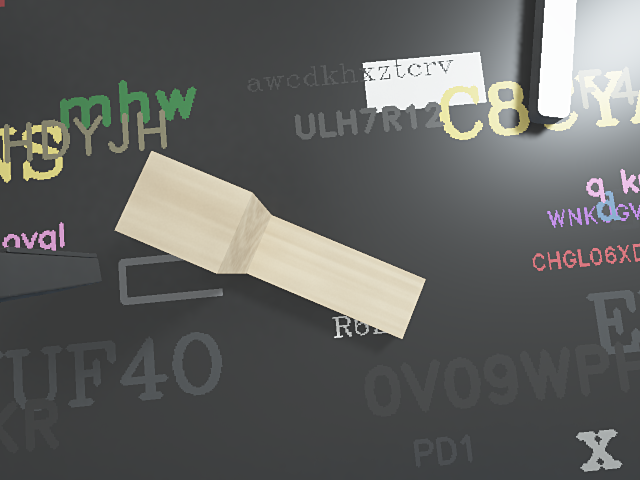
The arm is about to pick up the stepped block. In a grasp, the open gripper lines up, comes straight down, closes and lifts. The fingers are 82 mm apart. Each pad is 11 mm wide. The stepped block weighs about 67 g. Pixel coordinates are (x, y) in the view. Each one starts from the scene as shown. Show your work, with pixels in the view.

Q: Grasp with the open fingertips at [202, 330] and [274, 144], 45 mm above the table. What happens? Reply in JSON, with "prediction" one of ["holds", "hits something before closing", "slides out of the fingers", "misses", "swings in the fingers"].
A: Way in: clear.
The fingers overlap it by 20 mm from their tips.
Width at the pads: 32 mm
Once gripped, the pads press on it head-on.
Weight: about 67 g
Center of mass: [243, 237], 3 mm horizontally from the middle of where it's gripped
The pads can hold that.
Answer: {"prediction": "holds"}

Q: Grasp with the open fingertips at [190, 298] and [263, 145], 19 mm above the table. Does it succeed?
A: Way in: clear.
The fingers overlap it by 46 mm from their tips.
Width at the pads: 31 mm
Once gripped, the pads press on it head-on.
Weight: about 67 g
Center of mass: [243, 237], 12 mm horizontally from the middle of where it's gripped
The pads can hold that.
Answer: Yes

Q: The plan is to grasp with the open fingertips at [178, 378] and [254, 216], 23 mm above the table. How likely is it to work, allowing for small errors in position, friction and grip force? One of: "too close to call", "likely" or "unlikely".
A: Way in: a finger hits the stepped block at [223, 191].
Answer: unlikely

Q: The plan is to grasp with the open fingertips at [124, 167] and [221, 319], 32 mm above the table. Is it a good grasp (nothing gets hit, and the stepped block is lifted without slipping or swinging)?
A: Way in: clear.
The fingers overlap it by 33 mm from their tips.
They meet a corner or a slope.
That's too steep for friction to hold.
Answer: No.

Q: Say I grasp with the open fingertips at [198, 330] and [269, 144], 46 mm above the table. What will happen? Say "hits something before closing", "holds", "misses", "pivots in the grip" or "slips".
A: Way in: clear.
The fingers overlap it by 20 mm from their tips.
Width at the pads: 31 mm
Once gripped, the pads press on it head-on.
Weight: about 67 g
Center of mass: [243, 237], 3 mm horizontally from the middle of where it's gripped
The pads can hold that.
Answer: holds

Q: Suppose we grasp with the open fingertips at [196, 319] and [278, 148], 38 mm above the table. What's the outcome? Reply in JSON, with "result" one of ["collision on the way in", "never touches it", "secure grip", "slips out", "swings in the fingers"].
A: Way in: clear.
The fingers overlap it by 27 mm from their tips.
Width at the pads: 31 mm
Once gripped, the pads press on it head-on.
Weight: about 67 g
Center of mass: [243, 237], 2 mm horizontally from the middle of where it's gripped
The pads can hold that.
Answer: {"result": "secure grip"}
